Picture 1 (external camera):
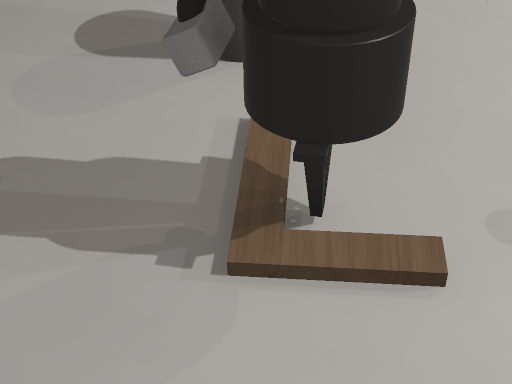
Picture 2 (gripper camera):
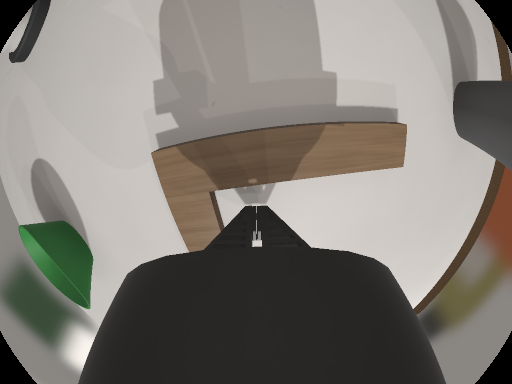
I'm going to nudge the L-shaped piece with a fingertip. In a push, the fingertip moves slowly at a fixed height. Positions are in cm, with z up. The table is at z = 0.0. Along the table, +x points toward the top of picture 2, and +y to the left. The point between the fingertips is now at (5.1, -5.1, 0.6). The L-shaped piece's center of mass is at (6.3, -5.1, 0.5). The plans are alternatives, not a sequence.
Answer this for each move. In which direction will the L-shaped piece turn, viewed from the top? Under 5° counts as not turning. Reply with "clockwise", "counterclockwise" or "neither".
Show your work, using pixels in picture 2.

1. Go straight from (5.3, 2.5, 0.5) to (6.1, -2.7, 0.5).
Center of mass: (256, 192)
Path: (148, 205) to (216, 196)
Looking along the push, its line passes 0.1 cm left of the center of mass.
That leaves almost no lever to turn it.
Answer: neither

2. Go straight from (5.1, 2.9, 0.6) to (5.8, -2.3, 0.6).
Center of mass: (256, 192)
Path: (144, 209) to (211, 200)
Looking along the push, its line passes 0.1 cm right of the center of mass.
That leaves almost no lever to turn it.
Answer: neither

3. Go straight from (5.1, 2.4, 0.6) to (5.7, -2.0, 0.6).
Center of mass: (256, 192)
Path: (148, 209) to (207, 202)
Looking along the push, its line passes 0.2 cm right of the center of mass.
That leaves almost no lever to turn it.
Answer: neither
